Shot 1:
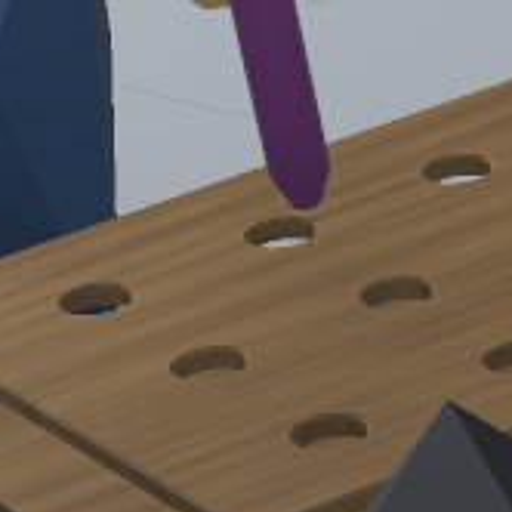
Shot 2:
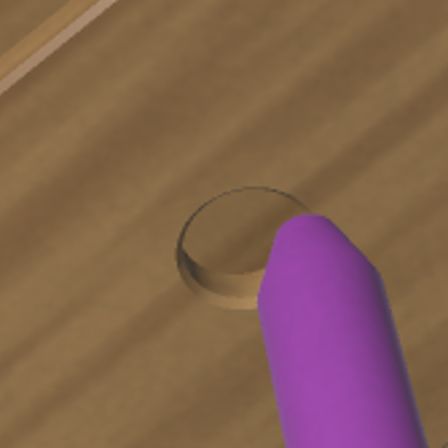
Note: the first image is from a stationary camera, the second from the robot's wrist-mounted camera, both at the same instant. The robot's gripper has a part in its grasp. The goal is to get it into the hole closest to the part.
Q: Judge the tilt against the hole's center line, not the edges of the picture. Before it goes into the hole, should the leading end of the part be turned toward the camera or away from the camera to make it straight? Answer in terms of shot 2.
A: away

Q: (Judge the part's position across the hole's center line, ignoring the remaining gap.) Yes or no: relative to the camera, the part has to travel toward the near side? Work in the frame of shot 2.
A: No

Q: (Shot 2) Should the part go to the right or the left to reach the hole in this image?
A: The left

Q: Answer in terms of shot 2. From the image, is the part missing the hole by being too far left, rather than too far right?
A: No

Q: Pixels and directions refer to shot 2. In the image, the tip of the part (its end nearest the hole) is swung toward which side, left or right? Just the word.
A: right

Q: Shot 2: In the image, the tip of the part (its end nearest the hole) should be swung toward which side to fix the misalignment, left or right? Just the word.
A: left

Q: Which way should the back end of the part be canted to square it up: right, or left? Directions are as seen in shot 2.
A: It should be canted right.
